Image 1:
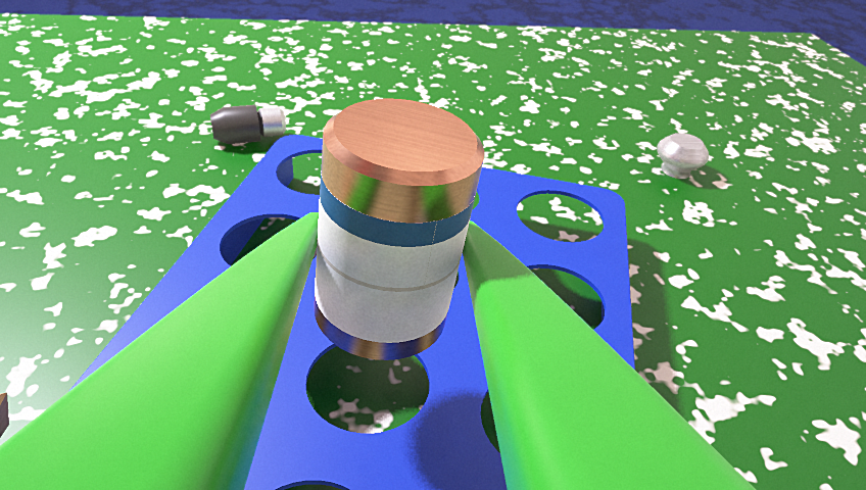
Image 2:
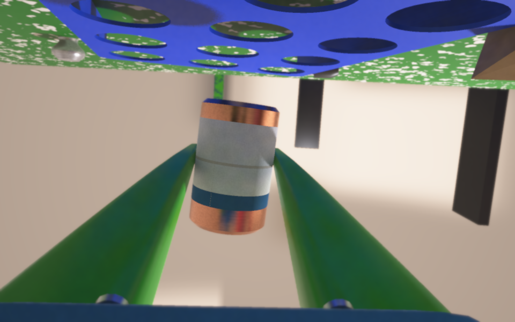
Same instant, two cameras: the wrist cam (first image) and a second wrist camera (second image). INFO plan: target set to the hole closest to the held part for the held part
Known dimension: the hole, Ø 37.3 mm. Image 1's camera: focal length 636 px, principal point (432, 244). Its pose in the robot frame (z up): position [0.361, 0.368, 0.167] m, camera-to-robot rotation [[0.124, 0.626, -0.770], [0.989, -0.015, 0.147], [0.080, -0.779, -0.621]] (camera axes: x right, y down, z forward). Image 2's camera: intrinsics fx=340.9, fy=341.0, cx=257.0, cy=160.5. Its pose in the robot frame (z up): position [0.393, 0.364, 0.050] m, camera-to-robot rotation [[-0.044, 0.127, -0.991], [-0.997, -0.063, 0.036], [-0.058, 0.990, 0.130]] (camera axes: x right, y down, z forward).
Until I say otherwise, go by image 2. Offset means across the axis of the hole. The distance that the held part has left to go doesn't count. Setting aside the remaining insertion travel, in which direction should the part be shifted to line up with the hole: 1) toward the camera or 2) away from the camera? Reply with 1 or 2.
2
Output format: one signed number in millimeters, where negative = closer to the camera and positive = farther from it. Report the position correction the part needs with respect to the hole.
3.1
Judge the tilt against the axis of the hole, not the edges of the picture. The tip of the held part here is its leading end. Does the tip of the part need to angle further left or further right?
Further left
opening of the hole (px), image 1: (368, 380)
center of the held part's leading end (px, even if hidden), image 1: (380, 314)
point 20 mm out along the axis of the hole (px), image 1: (369, 334)
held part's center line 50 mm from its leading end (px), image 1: (403, 154)
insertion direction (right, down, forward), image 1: [-0.08, 0.78, 0.62]
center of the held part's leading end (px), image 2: (241, 103)
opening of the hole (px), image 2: (251, 32)
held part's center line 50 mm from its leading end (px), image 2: (228, 211)
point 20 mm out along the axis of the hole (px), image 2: (248, 78)
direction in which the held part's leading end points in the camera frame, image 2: [0.13, -0.98, -0.12]
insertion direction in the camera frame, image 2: [0.06, -0.99, -0.13]
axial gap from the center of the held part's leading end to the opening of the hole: 31.1 mm
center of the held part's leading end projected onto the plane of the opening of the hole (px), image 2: (245, 30)
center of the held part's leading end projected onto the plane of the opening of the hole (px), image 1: (377, 388)
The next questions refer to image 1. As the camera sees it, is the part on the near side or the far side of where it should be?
the near side
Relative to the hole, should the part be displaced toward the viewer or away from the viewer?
Away from the viewer
